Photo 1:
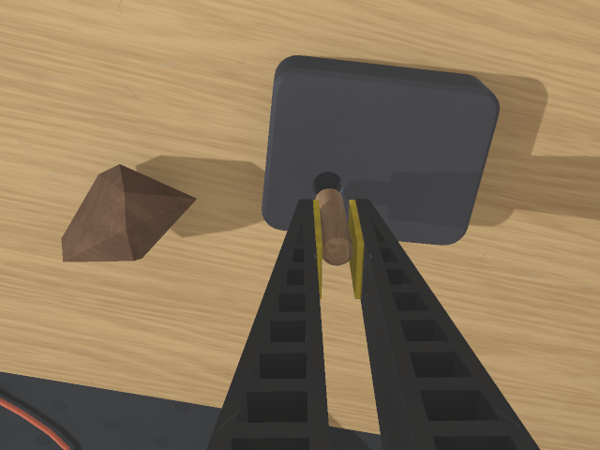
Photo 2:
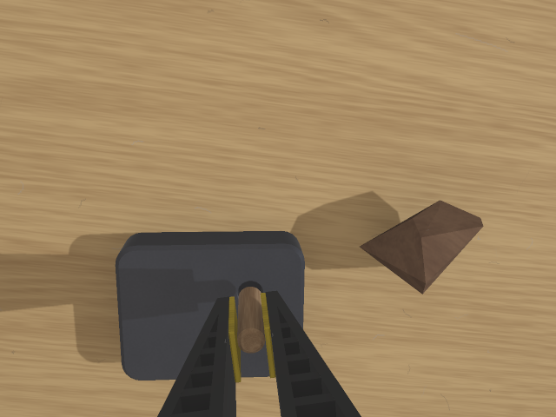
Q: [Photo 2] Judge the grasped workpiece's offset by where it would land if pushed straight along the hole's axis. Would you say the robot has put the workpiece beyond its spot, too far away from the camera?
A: No

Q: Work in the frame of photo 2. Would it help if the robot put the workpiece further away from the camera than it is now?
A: Yes

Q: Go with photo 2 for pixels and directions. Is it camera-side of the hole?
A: Yes.
